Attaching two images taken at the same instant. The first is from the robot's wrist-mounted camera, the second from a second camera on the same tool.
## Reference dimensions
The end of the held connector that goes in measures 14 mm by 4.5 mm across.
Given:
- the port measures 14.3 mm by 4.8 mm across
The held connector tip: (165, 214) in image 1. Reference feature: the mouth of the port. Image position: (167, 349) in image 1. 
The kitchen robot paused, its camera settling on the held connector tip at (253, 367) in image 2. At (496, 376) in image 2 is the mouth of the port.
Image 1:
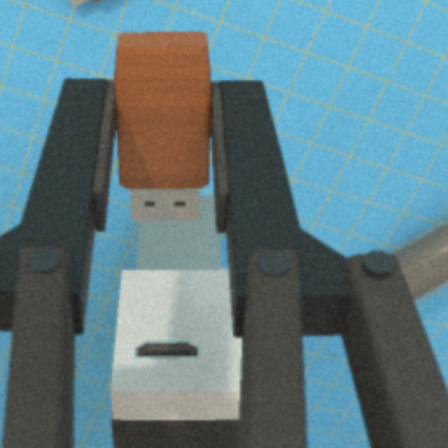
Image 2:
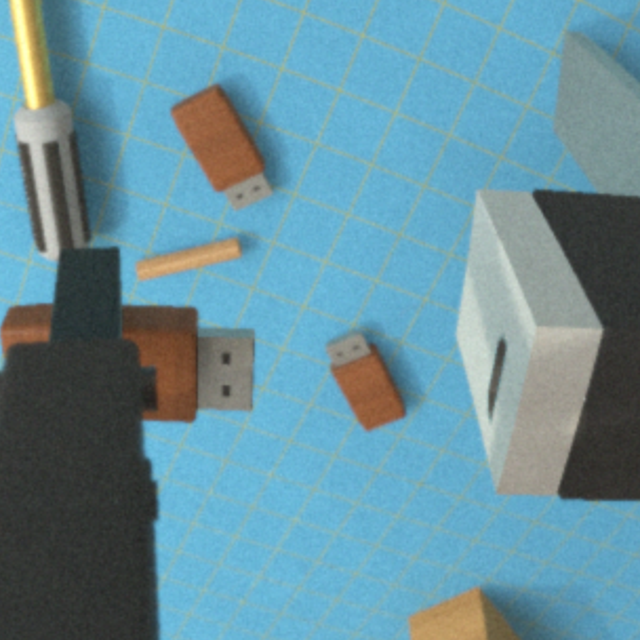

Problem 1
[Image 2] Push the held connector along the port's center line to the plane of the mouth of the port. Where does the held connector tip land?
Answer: (496, 376)

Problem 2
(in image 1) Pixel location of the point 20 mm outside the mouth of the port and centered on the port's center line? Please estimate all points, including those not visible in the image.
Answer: (166, 285)

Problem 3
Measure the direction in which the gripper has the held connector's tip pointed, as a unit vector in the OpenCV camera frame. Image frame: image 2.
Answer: [0.98, 0.03, -0.18]

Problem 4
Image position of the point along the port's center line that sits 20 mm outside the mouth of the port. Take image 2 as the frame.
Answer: (374, 371)

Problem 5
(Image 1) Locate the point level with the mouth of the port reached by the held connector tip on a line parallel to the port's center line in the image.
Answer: (167, 349)

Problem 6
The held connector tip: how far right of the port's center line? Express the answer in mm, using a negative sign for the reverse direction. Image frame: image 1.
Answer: -0.1

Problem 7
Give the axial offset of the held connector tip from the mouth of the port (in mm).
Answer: 39.3

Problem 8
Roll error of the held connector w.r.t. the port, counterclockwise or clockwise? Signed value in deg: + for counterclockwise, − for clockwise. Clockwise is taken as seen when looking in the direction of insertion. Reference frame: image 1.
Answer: 0

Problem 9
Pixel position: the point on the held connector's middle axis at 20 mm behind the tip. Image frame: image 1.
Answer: (163, 131)

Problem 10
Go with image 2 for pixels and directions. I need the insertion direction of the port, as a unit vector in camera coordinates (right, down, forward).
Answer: [0.98, 0.04, -0.18]
